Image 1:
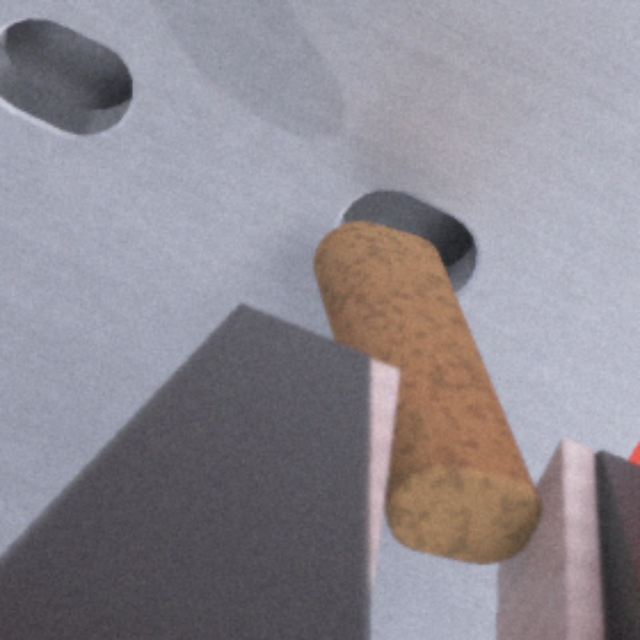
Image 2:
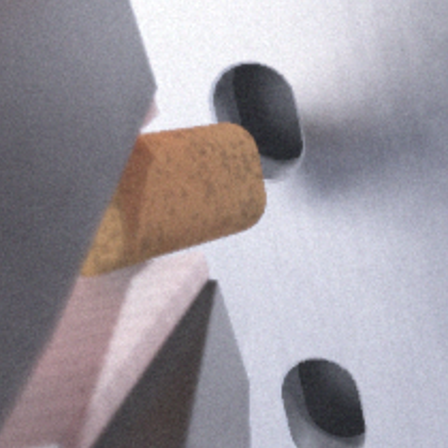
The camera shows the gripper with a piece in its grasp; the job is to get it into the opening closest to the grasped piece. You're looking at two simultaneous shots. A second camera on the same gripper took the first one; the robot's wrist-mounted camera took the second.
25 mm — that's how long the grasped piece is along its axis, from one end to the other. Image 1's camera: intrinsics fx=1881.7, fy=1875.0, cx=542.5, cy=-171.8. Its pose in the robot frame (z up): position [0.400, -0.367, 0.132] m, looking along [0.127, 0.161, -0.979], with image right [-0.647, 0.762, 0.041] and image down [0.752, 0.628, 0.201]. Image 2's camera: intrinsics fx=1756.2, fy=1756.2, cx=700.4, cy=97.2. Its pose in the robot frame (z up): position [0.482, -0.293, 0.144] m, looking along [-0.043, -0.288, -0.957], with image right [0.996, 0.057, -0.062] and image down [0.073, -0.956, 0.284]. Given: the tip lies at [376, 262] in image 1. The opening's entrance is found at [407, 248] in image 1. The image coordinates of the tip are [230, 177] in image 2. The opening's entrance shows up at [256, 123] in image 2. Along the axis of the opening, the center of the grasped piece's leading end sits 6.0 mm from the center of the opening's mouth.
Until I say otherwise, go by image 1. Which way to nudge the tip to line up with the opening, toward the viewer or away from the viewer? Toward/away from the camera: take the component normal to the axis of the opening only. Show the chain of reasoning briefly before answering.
Image 1: tip at [376, 262], opening at [407, 248]
Image 2: tip at [230, 177], opening at [256, 123]
Let g be the gap along the axis, d the offset away from image 1's camera, and s the offset to the right in image 1
s ≈ -1.9 mm
In image 1 it looks 1.0 mm out along the axis: 0.41 g + 0.91 d + 0.02 s = 1.0
In image 2 it looks 4.3 mm out along the axis: 0.42 g - 0.89 d - 0.19 s = 4.3
Solving: g = 6.0 mm, d = -1.6 mm
=> Away
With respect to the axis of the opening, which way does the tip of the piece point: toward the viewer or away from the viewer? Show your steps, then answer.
Tip at [376, 262]
20 mm back along its center line: [446, 459]
If it were straight, that would be at [359, 426]
The difference has a component of 33.6 px away from the viewer
At about 17.39 px/mm, that's 33.6 / 17.39 = 1.9 mm
Its rear end leans asin(1.9 / 20) = 5° that way, so its tip points toward the viewer
=> Toward
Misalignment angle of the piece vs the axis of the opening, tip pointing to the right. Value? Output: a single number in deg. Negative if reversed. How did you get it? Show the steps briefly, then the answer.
Tip at [376, 262]
20 mm back along its center line: [446, 459]
If it were straight, that would be at [359, 426]
The difference has a component of 89.5 px to the right
At about 19.09 px/mm, that's 89.5 / 19.09 = 4.7 mm
Its rear end leans asin(4.7 / 20) = 14° that way, so its tip points to the left
=> -14
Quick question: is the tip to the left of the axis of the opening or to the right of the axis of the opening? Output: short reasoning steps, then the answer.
Tip at [376, 262], opening at [407, 248]
Gap along the axis ≈ 6.0 mm
Pushed straight in, it lands at [381, 223]
Its miss has a component of 28.5 px to the left
Scale that way ≈ 15.24 px/mm
Offset = 28.5 / 15.24 = 1.9 mm
=> Left
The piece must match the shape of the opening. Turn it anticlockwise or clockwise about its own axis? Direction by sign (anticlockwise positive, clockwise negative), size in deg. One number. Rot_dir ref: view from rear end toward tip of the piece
-4
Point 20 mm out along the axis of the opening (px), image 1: [397, 398]
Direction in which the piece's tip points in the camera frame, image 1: [-0.26, -0.31, 0.91]
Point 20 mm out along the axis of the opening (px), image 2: [166, 212]
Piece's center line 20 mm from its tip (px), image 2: [115, 202]
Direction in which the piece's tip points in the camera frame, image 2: [0.10, -0.03, 0.99]
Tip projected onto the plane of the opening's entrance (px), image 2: [254, 152]
